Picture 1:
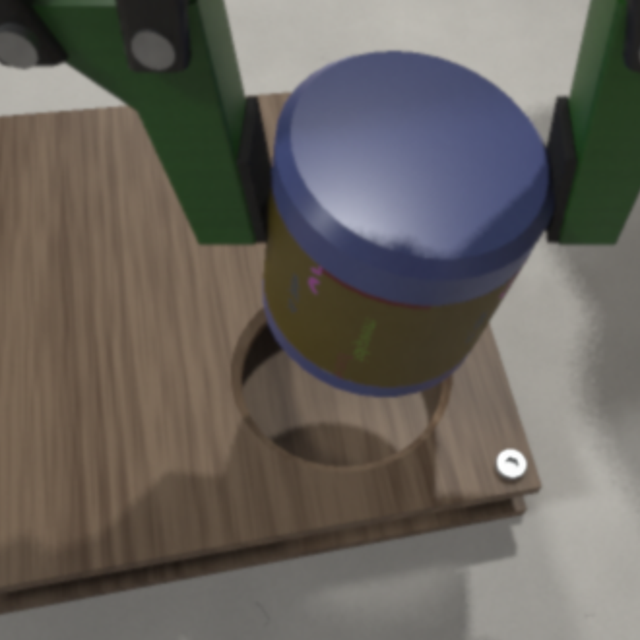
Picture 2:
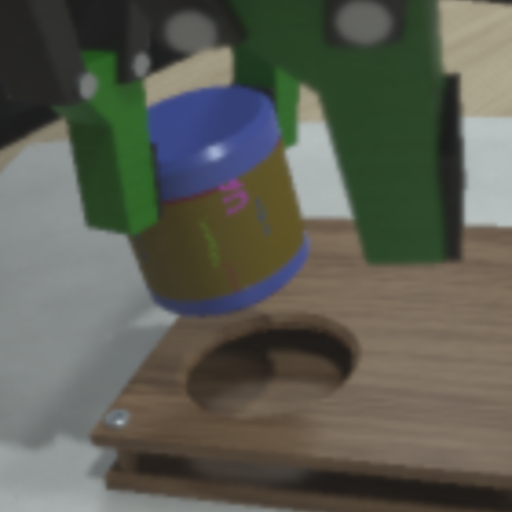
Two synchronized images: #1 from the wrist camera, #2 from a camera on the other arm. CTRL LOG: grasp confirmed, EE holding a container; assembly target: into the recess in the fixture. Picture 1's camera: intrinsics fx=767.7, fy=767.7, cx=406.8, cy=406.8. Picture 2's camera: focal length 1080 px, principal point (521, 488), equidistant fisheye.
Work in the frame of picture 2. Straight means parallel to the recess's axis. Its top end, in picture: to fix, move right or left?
right
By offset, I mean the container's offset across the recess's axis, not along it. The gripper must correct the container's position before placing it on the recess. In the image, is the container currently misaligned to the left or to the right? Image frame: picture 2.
To the left
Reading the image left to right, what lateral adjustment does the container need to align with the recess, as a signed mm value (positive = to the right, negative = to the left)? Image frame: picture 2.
+5.2 mm
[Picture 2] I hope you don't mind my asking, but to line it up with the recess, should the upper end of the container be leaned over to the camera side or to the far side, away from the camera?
Far side
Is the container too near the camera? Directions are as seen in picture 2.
Yes
